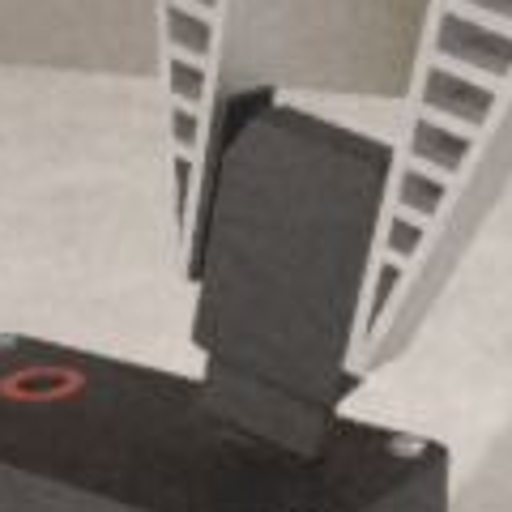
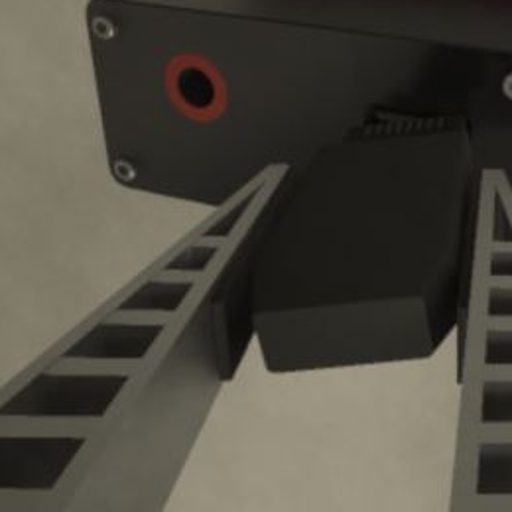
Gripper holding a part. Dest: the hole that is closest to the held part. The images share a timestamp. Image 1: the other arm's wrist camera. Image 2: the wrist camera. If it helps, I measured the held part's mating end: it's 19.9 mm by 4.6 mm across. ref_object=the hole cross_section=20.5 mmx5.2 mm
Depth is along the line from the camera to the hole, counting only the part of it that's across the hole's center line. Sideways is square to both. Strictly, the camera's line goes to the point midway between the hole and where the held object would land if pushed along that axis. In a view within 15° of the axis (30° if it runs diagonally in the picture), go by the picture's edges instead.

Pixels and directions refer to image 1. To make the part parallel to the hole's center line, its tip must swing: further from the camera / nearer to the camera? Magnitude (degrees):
Nearer, 10°

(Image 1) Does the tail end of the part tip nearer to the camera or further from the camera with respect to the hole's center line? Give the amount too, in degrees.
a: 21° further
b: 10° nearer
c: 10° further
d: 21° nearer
b

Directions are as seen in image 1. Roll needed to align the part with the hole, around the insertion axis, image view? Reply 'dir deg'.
cw 8

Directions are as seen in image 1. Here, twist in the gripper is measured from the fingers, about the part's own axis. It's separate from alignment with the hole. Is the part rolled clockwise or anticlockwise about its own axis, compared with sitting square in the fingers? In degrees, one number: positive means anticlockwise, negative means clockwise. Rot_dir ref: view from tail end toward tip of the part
8

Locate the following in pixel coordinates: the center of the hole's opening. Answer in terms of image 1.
(263,445)

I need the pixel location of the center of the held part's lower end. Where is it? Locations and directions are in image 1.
(261,427)

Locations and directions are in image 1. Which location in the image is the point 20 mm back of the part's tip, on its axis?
(288,307)

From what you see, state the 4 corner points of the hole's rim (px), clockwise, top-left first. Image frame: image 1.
(197,436), (219,424), (331,455), (310,468)

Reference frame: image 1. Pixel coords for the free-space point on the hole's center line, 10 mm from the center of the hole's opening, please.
(261,381)

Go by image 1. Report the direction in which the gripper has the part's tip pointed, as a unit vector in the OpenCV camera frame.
[-0.18, 0.80, 0.57]

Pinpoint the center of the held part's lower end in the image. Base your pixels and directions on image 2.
(408,132)

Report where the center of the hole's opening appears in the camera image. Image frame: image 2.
(416,123)

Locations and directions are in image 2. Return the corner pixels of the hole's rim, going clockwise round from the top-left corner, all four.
(362,101), (471,119), (471,146), (363,128)

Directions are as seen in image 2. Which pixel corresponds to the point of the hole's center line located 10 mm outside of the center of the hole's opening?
(390,151)

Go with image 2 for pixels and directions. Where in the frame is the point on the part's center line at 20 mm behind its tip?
(387,200)

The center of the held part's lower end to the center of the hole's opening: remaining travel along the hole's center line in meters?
0.0029 m

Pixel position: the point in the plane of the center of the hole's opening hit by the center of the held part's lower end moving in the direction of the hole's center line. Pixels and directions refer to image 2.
(415,124)

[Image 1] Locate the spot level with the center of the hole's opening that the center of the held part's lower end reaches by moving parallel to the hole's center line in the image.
(261,446)
